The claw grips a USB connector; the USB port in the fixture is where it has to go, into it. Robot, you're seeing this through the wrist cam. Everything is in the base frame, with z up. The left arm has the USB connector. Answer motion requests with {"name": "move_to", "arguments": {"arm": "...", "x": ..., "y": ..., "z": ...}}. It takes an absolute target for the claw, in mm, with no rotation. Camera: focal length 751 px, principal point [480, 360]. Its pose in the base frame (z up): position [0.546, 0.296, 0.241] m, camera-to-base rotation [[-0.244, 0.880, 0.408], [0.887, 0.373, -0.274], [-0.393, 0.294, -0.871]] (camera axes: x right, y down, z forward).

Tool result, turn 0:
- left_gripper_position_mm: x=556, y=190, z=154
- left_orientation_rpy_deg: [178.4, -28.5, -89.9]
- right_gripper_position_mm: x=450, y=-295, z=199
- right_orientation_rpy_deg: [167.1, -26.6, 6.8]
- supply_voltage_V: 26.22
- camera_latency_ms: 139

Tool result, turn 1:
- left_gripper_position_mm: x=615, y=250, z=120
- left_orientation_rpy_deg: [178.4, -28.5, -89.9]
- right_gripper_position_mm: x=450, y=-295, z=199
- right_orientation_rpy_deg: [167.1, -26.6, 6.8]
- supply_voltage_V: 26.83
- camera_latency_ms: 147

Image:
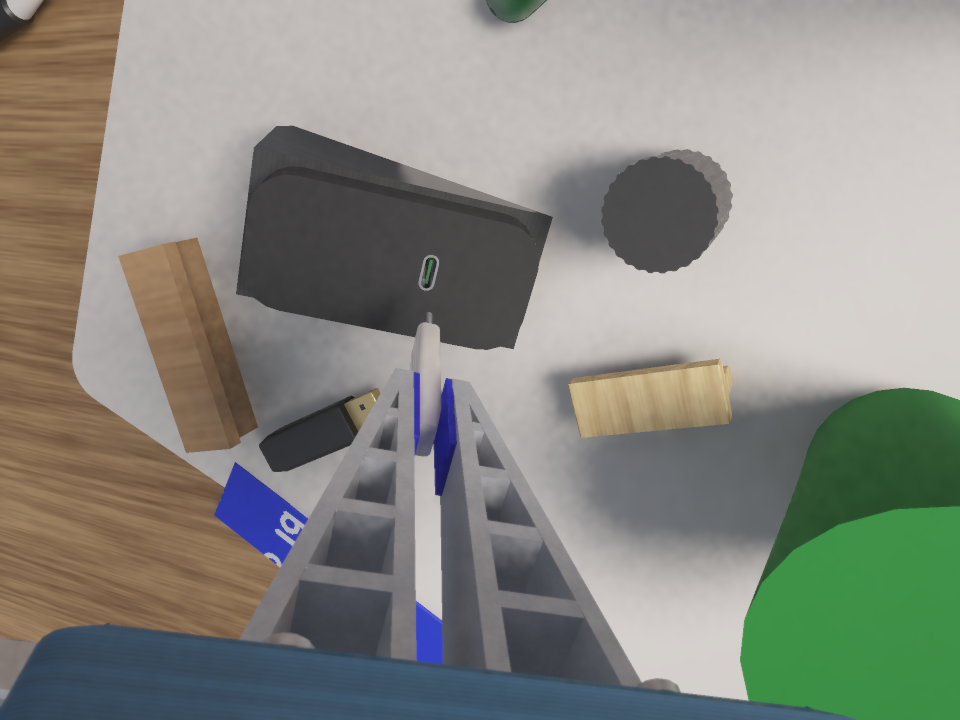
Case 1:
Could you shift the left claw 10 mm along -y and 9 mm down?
{"name": "move_to", "arguments": {"arm": "left", "x": 615, "y": 240, "z": 111}}
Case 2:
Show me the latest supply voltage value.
26.83 V
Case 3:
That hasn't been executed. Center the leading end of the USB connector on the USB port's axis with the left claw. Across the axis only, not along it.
{"name": "move_to", "arguments": {"arm": "left", "x": 610, "y": 250, "z": 120}}
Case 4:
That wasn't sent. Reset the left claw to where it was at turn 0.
{"name": "move_to", "arguments": {"arm": "left", "x": 556, "y": 190, "z": 154}}
